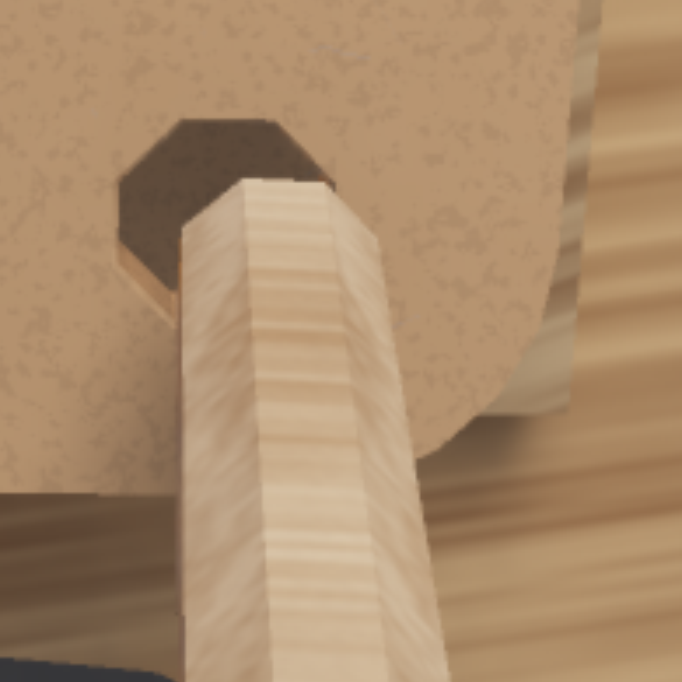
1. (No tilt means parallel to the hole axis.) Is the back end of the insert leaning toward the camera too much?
No
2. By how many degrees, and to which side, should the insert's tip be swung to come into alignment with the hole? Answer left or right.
5 degrees, left
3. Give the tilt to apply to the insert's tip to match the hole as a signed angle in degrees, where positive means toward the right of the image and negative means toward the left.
-5°
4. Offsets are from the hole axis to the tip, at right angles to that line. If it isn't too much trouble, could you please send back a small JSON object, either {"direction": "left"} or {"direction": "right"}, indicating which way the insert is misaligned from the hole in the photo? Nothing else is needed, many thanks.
{"direction": "right"}
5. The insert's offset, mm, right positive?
2.3 mm
